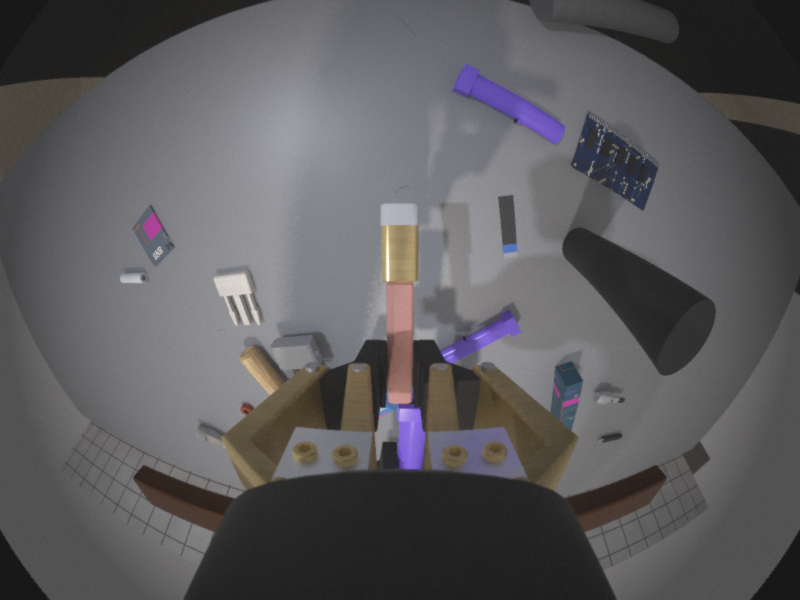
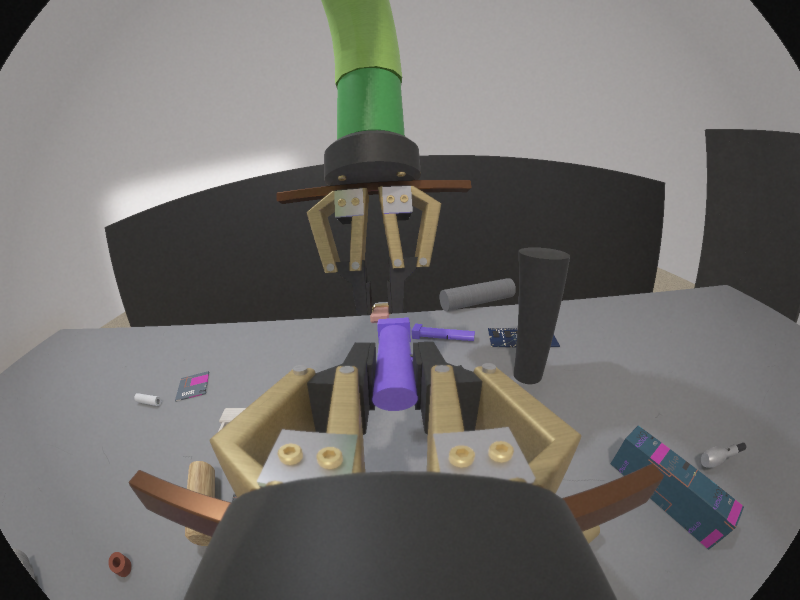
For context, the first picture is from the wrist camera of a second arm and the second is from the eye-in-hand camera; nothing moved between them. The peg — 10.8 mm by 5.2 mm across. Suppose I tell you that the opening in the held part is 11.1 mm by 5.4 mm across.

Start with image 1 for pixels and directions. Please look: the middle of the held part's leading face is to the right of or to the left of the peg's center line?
Right
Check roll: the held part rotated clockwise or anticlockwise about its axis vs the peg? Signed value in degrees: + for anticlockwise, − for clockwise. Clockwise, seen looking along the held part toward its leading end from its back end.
-0.2
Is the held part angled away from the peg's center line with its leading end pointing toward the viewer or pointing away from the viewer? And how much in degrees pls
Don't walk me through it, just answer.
11.5 degrees toward
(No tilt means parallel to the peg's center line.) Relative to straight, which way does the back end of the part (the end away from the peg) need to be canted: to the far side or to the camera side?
Camera side
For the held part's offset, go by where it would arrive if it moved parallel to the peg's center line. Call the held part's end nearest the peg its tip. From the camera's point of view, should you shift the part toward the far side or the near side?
The near side
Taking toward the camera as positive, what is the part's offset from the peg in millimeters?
-5.8 mm
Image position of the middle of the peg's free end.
(399, 401)
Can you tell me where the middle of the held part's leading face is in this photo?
(416, 400)
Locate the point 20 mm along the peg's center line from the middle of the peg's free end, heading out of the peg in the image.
(399, 436)
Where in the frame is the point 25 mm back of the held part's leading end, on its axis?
(413, 434)
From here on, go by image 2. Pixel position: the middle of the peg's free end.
(379, 318)
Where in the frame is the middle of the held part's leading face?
(394, 328)
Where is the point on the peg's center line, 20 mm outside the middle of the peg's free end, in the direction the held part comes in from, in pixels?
(378, 323)
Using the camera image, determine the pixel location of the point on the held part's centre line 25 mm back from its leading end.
(394, 345)
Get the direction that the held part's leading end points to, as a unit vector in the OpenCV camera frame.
[-0.02, -0.25, 0.97]
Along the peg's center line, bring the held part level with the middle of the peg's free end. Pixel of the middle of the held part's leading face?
(394, 327)
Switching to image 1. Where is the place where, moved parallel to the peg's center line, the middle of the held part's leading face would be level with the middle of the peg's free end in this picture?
(416, 395)
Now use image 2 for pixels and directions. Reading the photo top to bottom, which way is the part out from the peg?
Toward the bottom
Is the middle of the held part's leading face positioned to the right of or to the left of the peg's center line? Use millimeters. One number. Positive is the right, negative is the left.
+8.1
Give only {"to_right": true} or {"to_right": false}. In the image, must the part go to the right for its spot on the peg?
{"to_right": false}
